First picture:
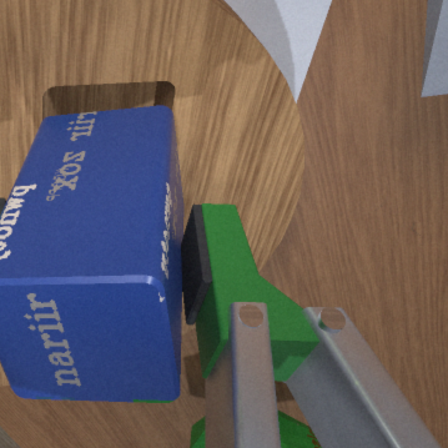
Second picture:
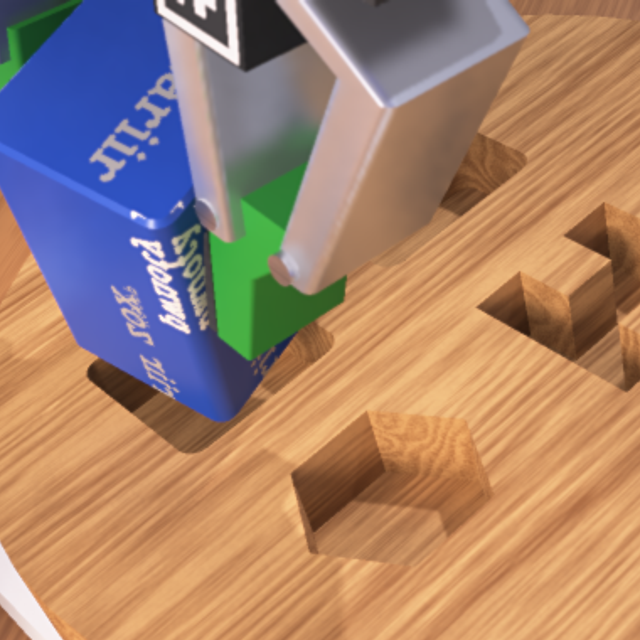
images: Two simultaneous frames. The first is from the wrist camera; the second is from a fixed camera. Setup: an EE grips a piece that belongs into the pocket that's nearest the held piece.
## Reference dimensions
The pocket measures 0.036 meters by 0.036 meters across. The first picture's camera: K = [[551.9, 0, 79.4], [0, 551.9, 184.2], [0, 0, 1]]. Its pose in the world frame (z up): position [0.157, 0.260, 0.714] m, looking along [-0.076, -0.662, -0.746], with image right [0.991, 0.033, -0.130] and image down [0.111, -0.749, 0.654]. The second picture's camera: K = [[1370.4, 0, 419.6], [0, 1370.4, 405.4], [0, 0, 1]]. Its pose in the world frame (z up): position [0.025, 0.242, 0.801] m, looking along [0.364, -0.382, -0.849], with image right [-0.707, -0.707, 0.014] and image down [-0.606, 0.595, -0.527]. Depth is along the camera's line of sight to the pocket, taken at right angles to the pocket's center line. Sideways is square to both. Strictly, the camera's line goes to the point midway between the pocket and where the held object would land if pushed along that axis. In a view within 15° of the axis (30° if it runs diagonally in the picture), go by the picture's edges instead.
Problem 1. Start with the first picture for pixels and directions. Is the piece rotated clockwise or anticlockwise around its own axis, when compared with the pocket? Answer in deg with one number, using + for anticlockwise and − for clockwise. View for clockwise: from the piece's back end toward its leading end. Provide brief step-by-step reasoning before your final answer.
Across its leading end, its midline runs from [56, 170] to [176, 161]
Matched to the pocket, that would run from [55, 158] to [175, 173]
So it's rolled about 13° anticlockwise
Answer: 13
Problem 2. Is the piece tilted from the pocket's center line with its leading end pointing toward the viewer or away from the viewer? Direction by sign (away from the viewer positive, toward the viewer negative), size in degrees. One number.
10
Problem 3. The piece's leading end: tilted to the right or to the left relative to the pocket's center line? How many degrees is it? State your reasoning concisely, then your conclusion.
Leading end at [114, 165]
50 mm back along its center line: [86, 303]
If it were straight, that would be at [160, 318]
The difference has a component of 65.1 px to the left
At about 4.88 px/mm, that's 65.1 / 4.88 = 13.3 mm
Its back end leans asin(13.3 / 50) = 15° that way, so its leading end points to the right
Answer: Right, 15°
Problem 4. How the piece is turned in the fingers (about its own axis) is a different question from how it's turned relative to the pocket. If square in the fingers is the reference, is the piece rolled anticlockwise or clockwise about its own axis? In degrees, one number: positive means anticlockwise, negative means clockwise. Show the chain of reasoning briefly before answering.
Across its leading end, its midline runs from [56, 170] to [176, 161]
Square in the fingers, that would run from [55, 158] to [175, 173]
So it's rolled about 13° anticlockwise
Answer: 13
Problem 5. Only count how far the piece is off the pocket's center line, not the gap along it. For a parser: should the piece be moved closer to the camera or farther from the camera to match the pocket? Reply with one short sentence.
It should be moved closer to the camera.
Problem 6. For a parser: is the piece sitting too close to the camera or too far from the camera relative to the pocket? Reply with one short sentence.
It is too far from the camera.
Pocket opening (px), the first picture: [106, 138]
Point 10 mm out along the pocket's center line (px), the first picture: [113, 161]
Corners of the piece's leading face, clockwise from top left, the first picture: [42, 118], [169, 105], [181, 210], [68, 216]
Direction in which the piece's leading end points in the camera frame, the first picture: [0.16, -0.58, 0.80]
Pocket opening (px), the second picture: [209, 356]
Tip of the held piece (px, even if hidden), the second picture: [203, 311]
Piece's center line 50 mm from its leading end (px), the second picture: [149, 140]
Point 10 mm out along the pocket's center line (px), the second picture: [193, 317]
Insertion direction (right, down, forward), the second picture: [0.18, 0.67, 0.72]
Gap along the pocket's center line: 8.8 mm
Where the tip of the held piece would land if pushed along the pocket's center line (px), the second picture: [217, 346]
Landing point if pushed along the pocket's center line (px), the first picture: [108, 146]
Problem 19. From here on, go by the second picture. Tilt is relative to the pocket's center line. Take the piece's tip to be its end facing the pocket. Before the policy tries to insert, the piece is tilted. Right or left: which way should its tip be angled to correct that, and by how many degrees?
Right, 2 degrees
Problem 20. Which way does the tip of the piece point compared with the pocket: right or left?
Left
